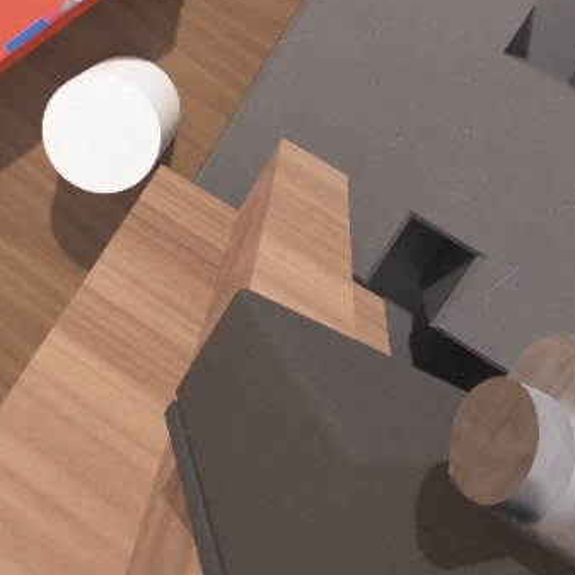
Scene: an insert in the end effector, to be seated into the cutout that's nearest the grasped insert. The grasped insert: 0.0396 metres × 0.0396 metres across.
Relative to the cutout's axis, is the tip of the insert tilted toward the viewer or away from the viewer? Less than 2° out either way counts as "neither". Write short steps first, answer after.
If it were straight, the insert would be seen about 19° from end-on
It's seen about 19° from end-on
Its rear end leans 19 - 19 = 0°
Final answer: neither
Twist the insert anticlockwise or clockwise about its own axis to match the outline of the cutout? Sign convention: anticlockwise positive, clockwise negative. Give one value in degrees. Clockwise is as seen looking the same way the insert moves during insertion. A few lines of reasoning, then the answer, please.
Across its tip, its midline runs from [152, 194] to [357, 321]
Matched to the cutout, that would run from [153, 192] to [356, 322]
So it's rolled about 1° anticlockwise
Final answer: -1
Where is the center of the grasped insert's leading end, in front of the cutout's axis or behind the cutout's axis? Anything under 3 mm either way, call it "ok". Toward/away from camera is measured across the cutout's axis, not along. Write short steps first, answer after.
Tip at [252, 255], cutout at [379, 335]
Gap along the axis ≈ 9.8 mm
Pushed straight in, it lands at [256, 238]
Its miss has a component of 80.0 px toward the viewer
Scale that way ≈ 5.79 px/mm
Offset = 80.0 / 5.79 = 13.8 mm
Final answer: in front
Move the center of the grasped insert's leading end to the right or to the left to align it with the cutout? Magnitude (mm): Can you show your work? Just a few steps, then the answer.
Tip at [252, 255], cutout at [379, 335]
Gap along the axis ≈ 9.8 mm
Pushed straight in, it lands at [256, 238]
Its miss has a component of 127.7 px to the left
Scale that way ≈ 6.22 px/mm
Offset = 127.7 / 6.22 = 20.5 mm
Final answer: 20.5 mm right
